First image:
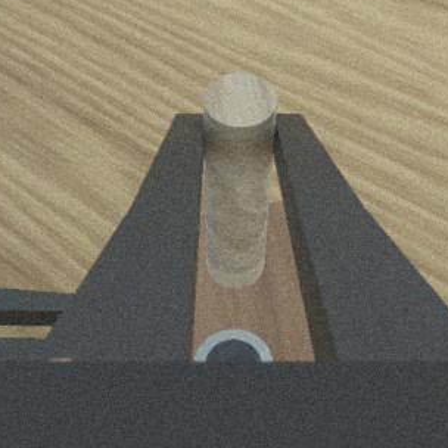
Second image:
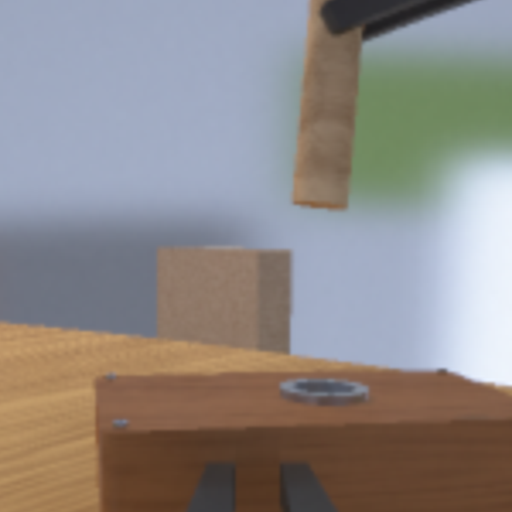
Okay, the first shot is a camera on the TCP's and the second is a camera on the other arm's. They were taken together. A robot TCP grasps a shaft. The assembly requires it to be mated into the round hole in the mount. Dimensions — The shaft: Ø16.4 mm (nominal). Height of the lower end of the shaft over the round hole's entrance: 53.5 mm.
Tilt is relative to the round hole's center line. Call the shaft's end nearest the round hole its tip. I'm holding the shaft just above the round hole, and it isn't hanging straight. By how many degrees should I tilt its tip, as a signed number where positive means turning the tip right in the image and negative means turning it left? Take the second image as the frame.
4°
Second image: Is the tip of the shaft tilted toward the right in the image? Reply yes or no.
no
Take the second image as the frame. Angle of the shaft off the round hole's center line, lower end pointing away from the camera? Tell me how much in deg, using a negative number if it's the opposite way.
-3
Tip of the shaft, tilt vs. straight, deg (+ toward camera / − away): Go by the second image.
3°
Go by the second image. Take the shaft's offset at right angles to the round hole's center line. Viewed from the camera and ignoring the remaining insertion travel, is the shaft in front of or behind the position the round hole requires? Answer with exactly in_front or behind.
behind
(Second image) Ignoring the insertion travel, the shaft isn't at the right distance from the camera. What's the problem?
It's too far from the camera.
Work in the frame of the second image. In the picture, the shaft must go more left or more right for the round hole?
More right
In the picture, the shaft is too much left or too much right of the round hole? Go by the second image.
Too much left
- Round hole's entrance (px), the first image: (233, 365)
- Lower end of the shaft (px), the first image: (235, 262)
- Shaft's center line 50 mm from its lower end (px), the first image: (238, 152)
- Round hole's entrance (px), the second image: (324, 387)
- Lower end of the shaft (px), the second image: (319, 205)
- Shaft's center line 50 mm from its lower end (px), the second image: (333, 44)
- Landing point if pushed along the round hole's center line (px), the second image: (314, 385)
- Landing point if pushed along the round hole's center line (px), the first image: (240, 357)
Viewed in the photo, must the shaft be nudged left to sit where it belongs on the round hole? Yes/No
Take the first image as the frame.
Yes
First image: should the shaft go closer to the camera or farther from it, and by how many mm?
closer to the camera, 2.5 mm
